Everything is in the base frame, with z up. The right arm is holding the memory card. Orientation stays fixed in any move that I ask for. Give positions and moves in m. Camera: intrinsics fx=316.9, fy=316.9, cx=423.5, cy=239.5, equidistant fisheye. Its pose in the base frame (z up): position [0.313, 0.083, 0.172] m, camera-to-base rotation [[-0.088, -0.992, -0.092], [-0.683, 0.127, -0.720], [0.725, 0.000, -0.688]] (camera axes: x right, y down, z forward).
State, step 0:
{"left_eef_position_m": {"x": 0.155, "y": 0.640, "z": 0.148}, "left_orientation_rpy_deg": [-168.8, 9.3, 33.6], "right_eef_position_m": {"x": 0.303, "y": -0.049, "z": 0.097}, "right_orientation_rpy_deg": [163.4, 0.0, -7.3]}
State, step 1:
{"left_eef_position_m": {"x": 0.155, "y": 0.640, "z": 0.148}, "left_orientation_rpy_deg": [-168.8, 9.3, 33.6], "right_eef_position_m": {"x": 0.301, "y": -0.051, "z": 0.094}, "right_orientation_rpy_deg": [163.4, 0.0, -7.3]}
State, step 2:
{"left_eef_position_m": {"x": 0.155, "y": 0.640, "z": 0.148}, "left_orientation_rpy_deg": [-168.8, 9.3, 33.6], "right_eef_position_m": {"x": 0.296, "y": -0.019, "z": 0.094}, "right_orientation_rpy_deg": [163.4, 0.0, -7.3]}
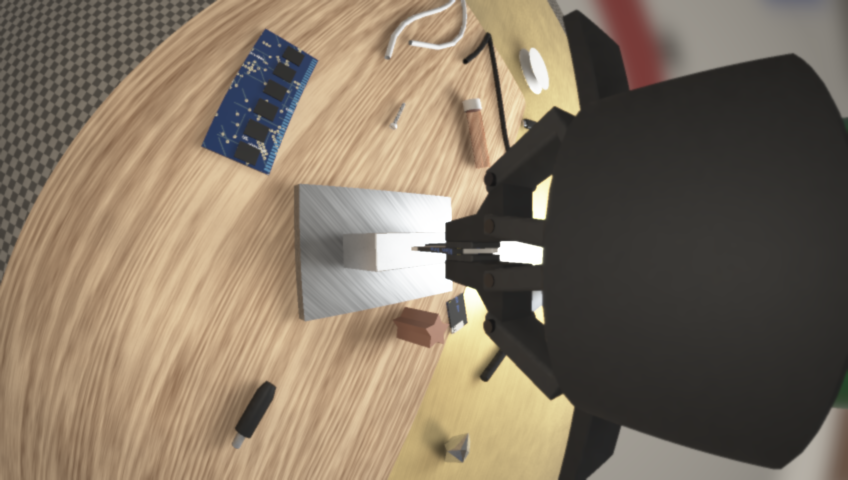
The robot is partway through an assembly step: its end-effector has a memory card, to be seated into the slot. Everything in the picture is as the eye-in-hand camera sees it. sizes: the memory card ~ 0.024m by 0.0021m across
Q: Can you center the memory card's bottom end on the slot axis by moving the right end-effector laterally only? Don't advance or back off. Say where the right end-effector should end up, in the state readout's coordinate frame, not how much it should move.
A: {"x": 0.292, "y": -0.059, "z": 0.094}
